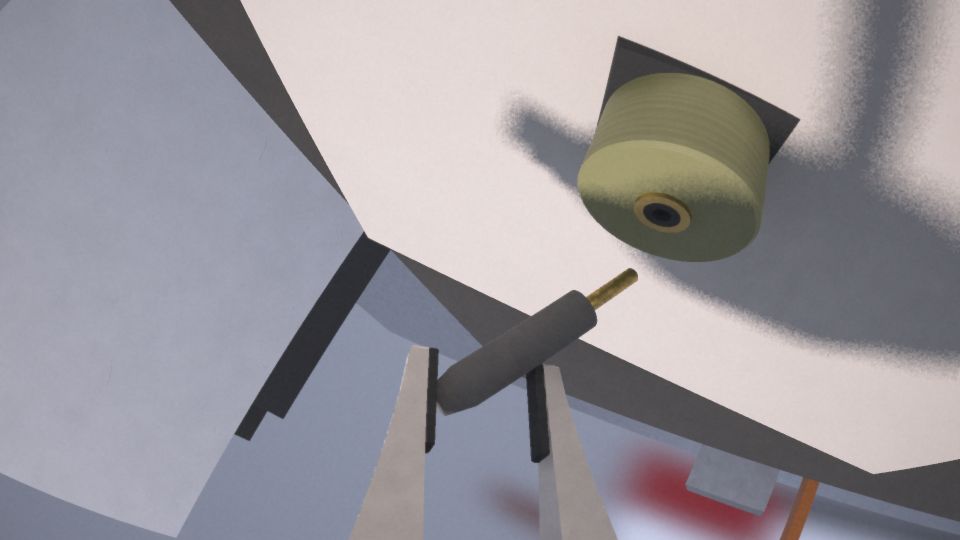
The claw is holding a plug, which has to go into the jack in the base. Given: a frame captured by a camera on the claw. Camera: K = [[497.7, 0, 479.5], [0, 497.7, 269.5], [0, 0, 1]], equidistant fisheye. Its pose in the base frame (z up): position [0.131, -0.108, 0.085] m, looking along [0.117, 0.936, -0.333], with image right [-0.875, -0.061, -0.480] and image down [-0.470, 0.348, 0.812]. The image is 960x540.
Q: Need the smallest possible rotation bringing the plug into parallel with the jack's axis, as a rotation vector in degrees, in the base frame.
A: [-5, -32, -1]
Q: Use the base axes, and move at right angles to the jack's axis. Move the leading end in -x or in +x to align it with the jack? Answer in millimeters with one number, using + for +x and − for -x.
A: 4
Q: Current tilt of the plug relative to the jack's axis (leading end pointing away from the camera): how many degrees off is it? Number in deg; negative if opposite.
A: 14
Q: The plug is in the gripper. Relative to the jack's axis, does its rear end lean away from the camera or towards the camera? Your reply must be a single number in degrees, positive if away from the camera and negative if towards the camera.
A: -14
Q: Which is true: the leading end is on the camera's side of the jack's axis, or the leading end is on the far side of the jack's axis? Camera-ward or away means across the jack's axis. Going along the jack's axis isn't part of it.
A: Far side
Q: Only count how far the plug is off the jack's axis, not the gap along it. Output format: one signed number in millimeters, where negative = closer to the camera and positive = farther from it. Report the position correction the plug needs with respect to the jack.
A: -26
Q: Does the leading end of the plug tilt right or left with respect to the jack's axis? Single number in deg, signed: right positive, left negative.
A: 30
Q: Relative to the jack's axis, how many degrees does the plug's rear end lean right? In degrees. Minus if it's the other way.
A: -30
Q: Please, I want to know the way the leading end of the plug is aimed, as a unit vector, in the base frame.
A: [-0.46, 0.09, -0.88]
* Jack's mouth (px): (661, 215)
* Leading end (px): (634, 273)
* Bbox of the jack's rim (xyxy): [652, 209, 671, 221]
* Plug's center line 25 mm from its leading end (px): (560, 323)
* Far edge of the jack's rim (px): (660, 220)
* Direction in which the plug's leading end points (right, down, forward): [0.82, -0.46, 0.33]
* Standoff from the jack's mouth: 2 mm
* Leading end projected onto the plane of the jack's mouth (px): (636, 267)
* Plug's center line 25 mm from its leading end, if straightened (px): (603, 363)
